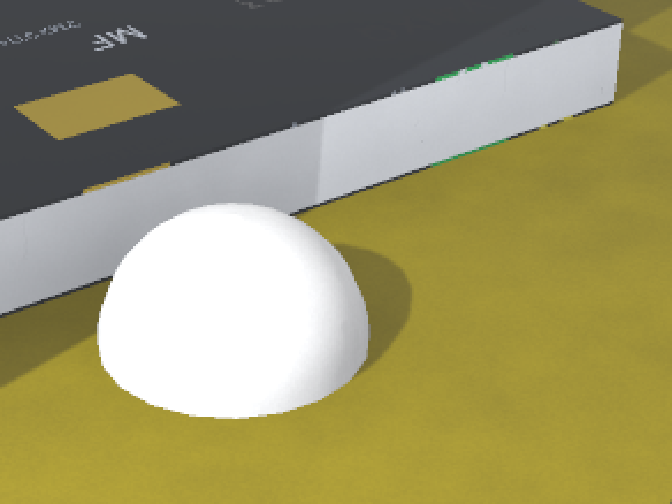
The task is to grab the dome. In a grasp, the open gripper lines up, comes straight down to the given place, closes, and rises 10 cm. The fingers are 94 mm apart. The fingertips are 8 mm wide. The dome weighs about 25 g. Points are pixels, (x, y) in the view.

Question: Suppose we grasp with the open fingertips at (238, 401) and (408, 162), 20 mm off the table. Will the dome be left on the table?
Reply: Yes
